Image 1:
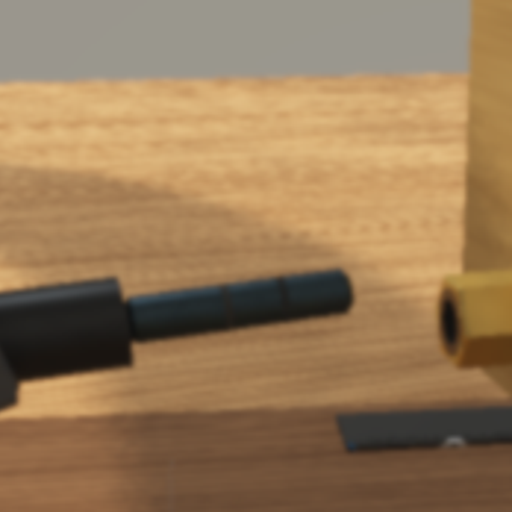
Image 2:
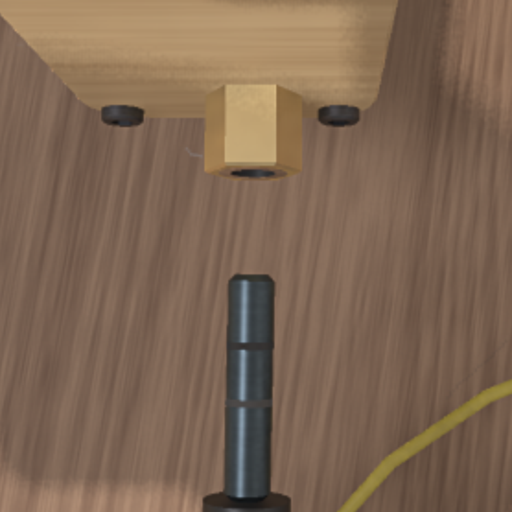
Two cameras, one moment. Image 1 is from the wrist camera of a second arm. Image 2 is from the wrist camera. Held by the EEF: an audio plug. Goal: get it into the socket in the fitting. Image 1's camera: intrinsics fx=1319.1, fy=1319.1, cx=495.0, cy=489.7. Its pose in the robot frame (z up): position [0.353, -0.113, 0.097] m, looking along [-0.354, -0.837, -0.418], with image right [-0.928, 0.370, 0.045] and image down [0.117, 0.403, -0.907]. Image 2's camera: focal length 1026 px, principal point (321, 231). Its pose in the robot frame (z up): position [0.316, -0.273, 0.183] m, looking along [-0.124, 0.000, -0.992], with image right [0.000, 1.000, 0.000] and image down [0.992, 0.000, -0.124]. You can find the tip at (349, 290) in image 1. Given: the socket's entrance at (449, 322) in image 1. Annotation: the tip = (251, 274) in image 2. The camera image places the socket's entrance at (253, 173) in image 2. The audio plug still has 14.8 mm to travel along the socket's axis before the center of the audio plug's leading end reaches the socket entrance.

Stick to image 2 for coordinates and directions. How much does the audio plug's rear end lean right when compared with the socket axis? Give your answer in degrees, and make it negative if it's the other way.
-0.7
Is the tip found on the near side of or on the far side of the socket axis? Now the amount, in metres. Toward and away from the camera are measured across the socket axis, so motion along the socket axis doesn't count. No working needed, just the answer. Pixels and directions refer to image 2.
0.0057 m to the near side
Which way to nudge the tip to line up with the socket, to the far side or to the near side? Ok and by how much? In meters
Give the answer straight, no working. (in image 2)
0.0057 m to the far side
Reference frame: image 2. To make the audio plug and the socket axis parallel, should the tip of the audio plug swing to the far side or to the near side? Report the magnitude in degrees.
4.6° to the far side
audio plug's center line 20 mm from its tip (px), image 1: (202, 310)
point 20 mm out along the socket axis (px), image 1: (312, 332)
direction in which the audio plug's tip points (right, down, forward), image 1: [0.94, -0.18, 0.30]
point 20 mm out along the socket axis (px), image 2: (252, 314)
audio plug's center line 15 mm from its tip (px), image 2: (249, 386)
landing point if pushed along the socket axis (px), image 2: (252, 165)
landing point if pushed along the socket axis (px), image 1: (451, 283)
